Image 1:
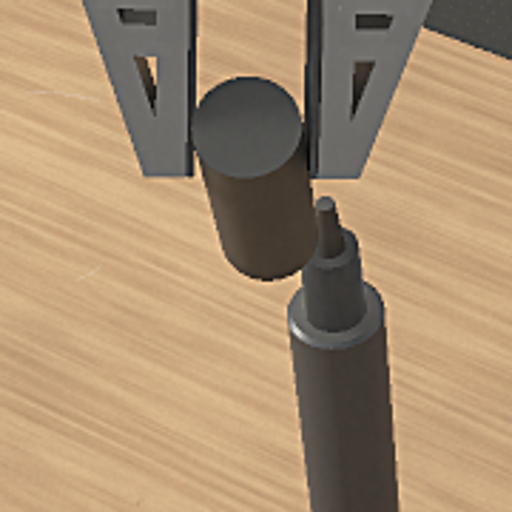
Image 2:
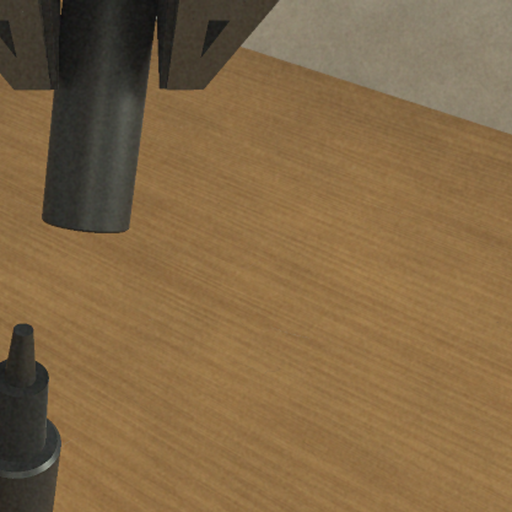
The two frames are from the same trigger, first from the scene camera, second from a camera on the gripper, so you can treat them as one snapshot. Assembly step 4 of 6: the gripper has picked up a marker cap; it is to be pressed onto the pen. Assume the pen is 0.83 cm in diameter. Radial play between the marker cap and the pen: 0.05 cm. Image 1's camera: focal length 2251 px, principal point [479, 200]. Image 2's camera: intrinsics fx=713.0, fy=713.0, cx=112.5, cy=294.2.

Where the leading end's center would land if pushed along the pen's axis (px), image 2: [79, 276]
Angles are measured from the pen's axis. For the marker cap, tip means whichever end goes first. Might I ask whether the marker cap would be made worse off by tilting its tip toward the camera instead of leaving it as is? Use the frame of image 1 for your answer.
No
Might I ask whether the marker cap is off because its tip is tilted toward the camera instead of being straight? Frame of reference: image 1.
No
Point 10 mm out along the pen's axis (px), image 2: [28, 262]
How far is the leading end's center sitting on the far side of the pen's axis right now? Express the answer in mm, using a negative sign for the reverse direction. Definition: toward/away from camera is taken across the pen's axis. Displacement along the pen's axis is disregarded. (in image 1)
-12.2
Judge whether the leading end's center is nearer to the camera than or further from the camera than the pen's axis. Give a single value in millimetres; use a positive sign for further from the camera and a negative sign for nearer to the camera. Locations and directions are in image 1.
-12.2
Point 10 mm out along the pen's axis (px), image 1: [319, 146]
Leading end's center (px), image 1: [269, 235]
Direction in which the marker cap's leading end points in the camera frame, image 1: [-0.01, 0.37, 0.93]
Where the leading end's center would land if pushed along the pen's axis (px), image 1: [275, 282]
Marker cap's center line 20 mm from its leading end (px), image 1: [256, 171]
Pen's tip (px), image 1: [325, 203]
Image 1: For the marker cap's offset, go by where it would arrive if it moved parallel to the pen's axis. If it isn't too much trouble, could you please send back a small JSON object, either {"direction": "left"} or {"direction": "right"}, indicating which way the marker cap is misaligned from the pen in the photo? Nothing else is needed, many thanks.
{"direction": "left"}
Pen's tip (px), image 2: [23, 329]
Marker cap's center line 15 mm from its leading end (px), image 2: [98, 107]
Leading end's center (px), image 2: [85, 224]
